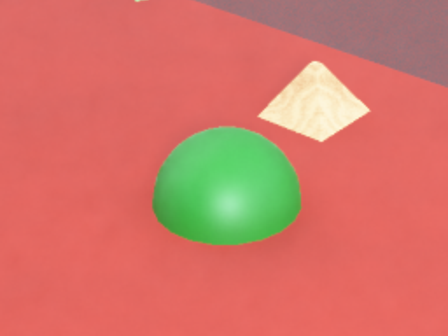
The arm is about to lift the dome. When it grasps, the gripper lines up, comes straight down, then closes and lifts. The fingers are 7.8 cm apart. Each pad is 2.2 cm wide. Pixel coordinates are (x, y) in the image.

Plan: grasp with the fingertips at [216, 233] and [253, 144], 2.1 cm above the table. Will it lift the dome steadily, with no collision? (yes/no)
no
